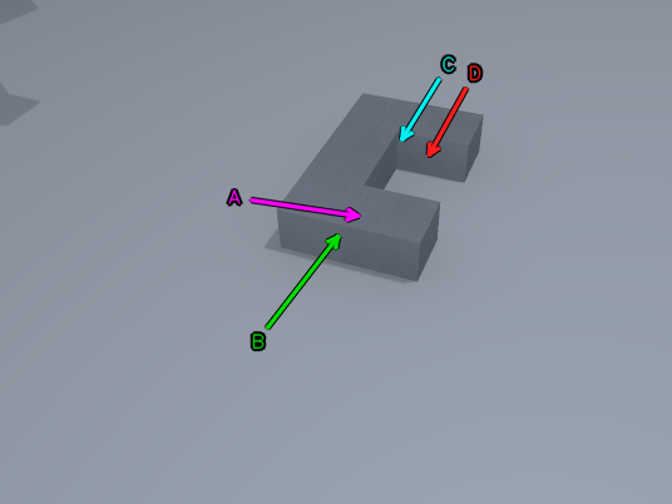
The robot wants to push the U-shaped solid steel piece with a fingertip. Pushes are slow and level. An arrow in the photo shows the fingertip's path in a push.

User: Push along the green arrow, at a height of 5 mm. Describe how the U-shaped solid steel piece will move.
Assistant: It slides along with almost no turn.
